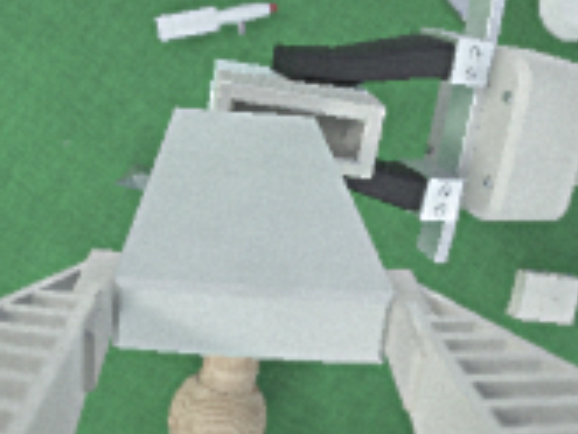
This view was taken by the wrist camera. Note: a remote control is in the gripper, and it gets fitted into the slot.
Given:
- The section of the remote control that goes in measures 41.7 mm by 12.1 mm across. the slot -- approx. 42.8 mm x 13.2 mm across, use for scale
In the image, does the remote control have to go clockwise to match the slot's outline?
Yes.
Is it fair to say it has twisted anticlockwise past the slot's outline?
Yes
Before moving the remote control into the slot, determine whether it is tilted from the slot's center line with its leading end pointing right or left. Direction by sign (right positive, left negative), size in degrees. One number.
3
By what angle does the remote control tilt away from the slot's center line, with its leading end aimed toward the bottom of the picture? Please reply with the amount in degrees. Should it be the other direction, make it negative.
0
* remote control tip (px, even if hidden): (243, 131)
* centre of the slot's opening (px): (297, 131)
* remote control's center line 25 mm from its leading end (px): (244, 152)
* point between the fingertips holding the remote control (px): (250, 287)
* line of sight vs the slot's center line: 15°
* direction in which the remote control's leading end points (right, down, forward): [0.04, -0.17, 0.98]
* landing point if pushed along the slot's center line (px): (242, 124)
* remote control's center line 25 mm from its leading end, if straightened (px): (248, 152)
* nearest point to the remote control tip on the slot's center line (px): (300, 138)
